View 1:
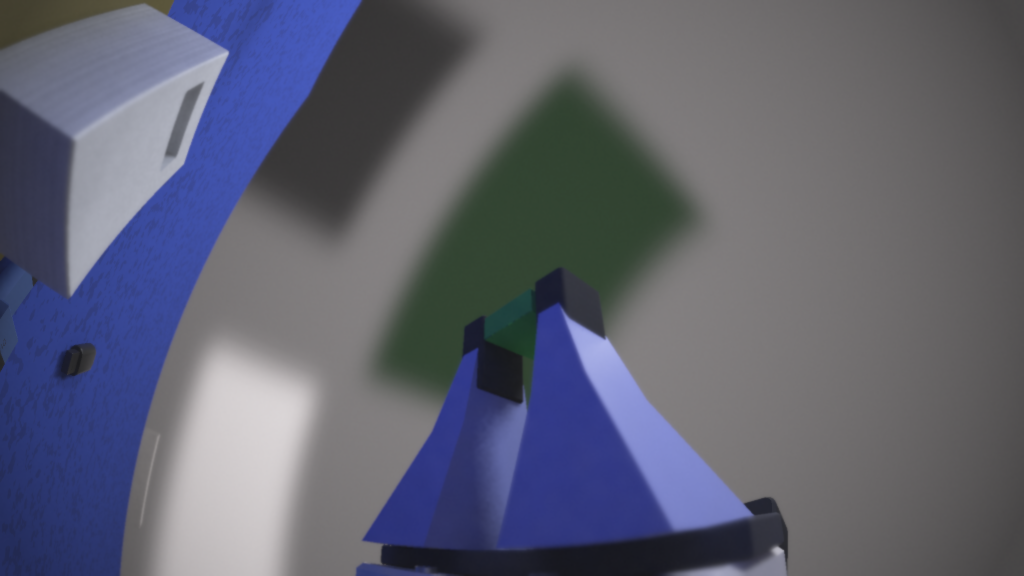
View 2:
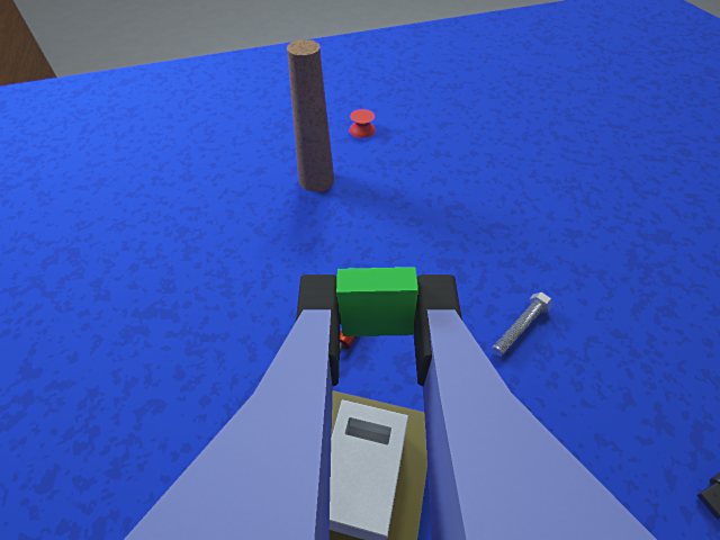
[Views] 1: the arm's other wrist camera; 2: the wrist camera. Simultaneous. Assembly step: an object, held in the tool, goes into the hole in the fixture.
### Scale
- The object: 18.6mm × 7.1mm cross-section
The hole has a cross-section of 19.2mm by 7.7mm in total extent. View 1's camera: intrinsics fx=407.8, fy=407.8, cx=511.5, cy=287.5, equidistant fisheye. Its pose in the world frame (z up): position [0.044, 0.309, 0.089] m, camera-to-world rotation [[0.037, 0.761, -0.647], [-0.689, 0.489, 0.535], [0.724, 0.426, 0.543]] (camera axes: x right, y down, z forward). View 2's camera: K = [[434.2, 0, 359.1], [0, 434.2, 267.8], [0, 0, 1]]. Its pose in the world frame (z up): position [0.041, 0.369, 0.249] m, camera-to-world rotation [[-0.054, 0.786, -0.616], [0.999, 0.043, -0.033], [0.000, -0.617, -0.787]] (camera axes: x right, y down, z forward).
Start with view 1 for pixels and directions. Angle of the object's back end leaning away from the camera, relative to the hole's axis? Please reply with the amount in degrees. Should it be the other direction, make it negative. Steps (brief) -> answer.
If it were straight, the object would be seen about 124° from end-on
It's seen about 123° from end-on
Its back end leans 124 - 123 = 1° closer to the camera, so its leading end points farther from the camera
=> -1
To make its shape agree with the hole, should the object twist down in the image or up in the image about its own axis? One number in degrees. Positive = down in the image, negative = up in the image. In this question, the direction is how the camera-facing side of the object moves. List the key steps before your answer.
Across its leading end, its midline runs from (506, 326) to (506, 303)
Matched to the hole, that would run from (508, 324) to (504, 305)
So it's rolled about 14° down in the image
=> -14
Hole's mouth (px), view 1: (180, 126)
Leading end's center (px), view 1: (506, 314)
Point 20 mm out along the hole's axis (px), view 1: (256, 171)
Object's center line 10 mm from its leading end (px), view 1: (533, 328)
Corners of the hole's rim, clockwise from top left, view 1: (186, 91), (205, 80), (176, 156), (159, 172)
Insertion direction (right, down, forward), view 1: [-0.72, -0.43, -0.54]
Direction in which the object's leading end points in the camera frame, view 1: [-0.75, -0.40, -0.53]
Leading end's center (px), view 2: (377, 324)
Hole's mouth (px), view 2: (368, 430)
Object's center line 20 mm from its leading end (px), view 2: (376, 279)
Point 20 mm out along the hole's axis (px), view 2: (369, 414)
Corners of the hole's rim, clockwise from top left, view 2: (348, 416), (391, 427), (388, 445), (344, 434)
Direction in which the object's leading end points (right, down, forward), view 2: [0.04, 0.62, 0.78]
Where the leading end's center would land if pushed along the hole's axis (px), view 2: (370, 431)
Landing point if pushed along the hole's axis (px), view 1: (178, 131)
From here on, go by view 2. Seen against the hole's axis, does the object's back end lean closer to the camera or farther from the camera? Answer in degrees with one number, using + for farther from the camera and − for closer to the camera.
0
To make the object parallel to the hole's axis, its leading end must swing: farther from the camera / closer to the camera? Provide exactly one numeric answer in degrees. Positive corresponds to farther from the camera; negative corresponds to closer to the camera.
0
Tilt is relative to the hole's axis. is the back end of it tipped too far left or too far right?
left
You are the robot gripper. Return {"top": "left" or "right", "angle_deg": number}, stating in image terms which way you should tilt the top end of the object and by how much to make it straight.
{"top": "right", "angle_deg": 2}
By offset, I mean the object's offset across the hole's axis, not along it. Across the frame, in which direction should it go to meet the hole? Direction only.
left
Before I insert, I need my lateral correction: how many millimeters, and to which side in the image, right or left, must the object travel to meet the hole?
1.1 mm, left
